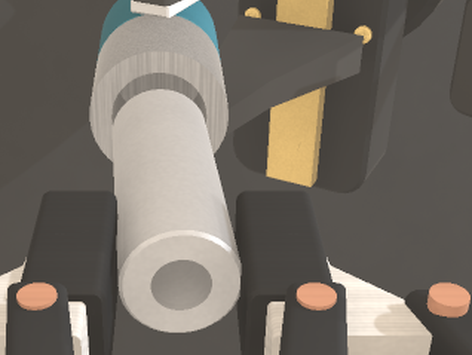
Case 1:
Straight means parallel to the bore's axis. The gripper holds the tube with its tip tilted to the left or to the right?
The tip is tilted to the left.

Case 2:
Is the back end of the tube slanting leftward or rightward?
It slants rightward.

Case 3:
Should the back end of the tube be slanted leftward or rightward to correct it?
It should be slanted leftward.

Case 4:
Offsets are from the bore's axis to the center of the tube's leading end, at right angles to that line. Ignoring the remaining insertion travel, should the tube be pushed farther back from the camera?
Yes.

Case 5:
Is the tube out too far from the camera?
No
